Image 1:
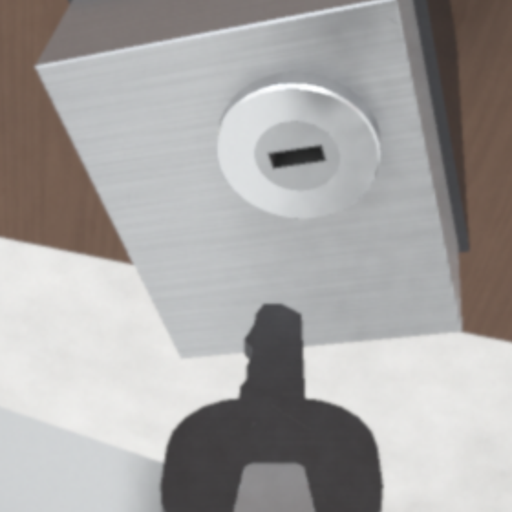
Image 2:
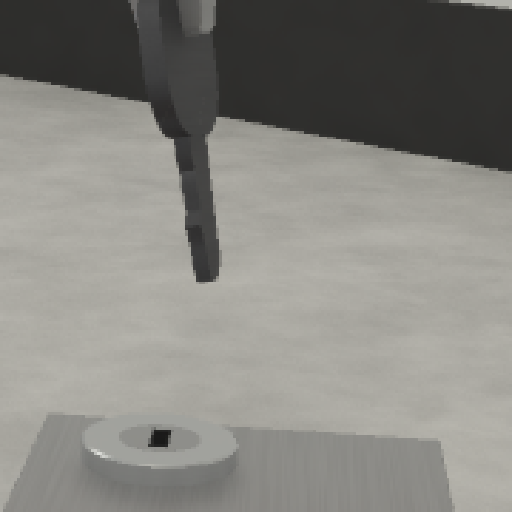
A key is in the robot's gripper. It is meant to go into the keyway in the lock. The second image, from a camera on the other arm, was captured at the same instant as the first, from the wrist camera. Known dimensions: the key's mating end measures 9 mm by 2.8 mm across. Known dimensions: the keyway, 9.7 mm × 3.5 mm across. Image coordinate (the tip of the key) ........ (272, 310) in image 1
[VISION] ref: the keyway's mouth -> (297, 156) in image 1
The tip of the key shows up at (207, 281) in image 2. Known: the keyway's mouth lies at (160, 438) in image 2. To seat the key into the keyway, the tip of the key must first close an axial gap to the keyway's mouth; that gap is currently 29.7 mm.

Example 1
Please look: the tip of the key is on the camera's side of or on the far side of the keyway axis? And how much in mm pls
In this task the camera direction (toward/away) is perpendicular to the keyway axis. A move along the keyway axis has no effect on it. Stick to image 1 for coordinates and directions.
8 mm to the far side

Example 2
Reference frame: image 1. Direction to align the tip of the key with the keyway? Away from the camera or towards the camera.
towards

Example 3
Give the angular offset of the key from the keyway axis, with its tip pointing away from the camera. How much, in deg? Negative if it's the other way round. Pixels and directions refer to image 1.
14

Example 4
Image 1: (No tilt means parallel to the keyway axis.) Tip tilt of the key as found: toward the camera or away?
As found, the tip is tilted 14° away from the camera.

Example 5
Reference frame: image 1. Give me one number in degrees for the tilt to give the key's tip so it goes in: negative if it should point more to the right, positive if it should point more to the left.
-5°

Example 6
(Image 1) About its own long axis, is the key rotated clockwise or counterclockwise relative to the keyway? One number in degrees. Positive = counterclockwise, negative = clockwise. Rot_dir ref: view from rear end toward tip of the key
-15
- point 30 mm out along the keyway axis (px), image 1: (278, 277)
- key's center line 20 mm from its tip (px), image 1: (272, 391)
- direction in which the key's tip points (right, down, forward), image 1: [0.00, -0.50, 0.87]
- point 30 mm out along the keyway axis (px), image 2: (167, 273)
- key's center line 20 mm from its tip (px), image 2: (192, 160)
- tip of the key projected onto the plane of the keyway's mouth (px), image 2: (198, 446)
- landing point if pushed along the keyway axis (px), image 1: (291, 191)

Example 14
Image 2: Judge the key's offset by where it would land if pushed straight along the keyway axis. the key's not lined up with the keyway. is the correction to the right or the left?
to the left

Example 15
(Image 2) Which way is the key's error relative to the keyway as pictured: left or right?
Right
